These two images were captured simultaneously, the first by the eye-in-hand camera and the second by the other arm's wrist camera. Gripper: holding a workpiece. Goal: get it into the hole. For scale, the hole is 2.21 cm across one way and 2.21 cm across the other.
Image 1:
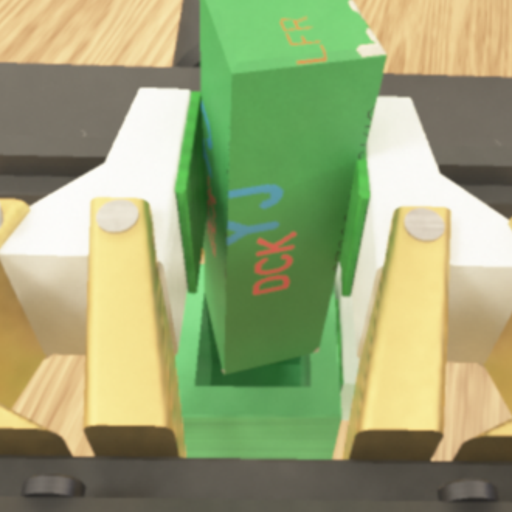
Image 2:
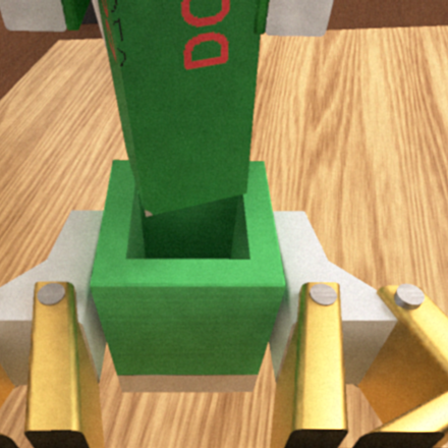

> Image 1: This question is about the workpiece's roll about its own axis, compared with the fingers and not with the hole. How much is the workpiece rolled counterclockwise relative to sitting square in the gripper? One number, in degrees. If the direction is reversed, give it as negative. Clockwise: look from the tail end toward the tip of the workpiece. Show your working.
Across its tip, its midline runs from [217, 331] to [299, 313]
Square in the fingers, that would run from [217, 320] to [301, 324]
So it's rolled about 17° counterclockwise
Final answer: 17
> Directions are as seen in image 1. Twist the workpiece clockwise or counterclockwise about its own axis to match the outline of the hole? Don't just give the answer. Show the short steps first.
Across its tip, its midline runs from [217, 331] to [299, 313]
Matched to the hole, that would run from [217, 321] to [301, 323]
So it's rolled about 16° counterclockwise
Final answer: clockwise
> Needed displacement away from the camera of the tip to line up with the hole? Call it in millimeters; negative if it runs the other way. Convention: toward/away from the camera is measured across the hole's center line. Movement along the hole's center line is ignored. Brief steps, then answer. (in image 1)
Image 1: tip at [259, 322], hole at [255, 333]
Image 2: tip at [183, 174], hole at [188, 214]
Let g be the gap along the axis, d the offset away from image 1's camera, and s the offset to the right in image 1
s ≈ 0.9 mm
In image 1 it looks 2.0 mm out along the axis: 0.48 g + 0.88 d - 0.01 s = 2.0
In image 2 it looks 7.1 mm out along the axis: 0.69 g - 0.72 d - 0.02 s = 7.1
Solving: g = 8.1 mm, d = -2.1 mm
Final answer: 2.1
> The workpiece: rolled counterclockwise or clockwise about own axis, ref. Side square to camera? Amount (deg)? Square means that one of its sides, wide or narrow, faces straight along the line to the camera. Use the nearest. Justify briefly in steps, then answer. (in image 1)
Across its tip, its midline runs from [217, 331] to [299, 313]
Square to the camera, that would run from [217, 318] to [301, 326]
So it's rolled about 19° counterclockwise
Final answer: counterclockwise, 19 deg
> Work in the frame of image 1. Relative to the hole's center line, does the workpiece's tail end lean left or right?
right
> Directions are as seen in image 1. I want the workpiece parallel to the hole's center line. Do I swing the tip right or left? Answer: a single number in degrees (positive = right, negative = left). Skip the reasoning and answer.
2
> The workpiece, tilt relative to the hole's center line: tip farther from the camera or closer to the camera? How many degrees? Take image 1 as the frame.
0 deg
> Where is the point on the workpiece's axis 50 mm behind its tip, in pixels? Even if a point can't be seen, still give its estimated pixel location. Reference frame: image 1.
[277, 134]
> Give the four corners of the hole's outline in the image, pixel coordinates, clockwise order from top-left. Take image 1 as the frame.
[204, 285], [308, 286], [311, 387], [194, 386]
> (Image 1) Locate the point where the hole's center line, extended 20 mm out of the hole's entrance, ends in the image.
[255, 277]
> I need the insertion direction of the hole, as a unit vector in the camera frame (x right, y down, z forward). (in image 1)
[-0.05, 0.71, 0.71]
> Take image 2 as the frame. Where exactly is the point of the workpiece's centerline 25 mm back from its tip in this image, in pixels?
[174, 37]
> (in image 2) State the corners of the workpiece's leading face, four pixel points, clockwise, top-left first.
[131, 156], [212, 140], [240, 194], [150, 215]
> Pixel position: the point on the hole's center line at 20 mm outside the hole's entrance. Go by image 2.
[188, 126]
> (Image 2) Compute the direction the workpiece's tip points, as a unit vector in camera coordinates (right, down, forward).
[0.02, 0.63, 0.77]
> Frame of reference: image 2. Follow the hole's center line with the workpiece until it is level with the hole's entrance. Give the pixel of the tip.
[183, 206]
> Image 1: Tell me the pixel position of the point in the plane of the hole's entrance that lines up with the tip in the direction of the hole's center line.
[259, 343]
